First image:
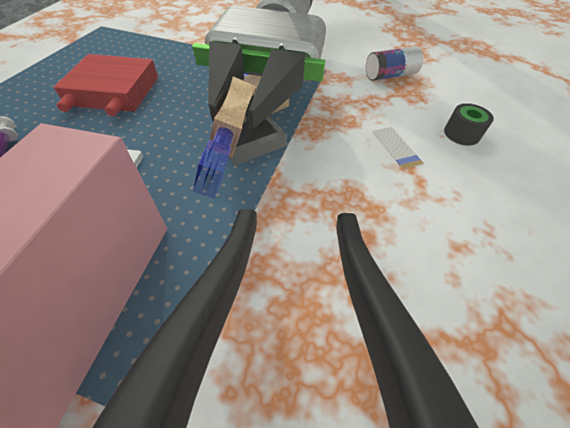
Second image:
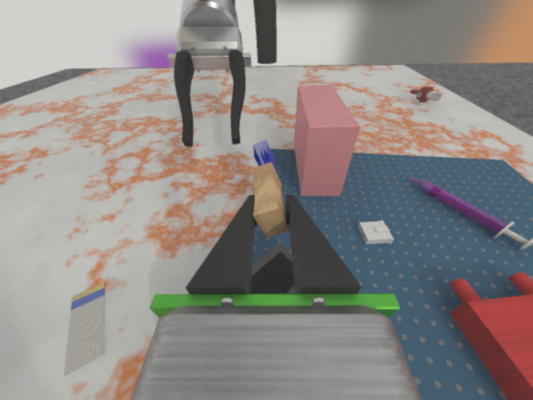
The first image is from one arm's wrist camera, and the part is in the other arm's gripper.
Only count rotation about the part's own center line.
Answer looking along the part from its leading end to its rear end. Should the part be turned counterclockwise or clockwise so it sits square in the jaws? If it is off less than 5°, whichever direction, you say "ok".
Counterclockwise
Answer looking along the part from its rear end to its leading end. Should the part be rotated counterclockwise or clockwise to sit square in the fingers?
Clockwise
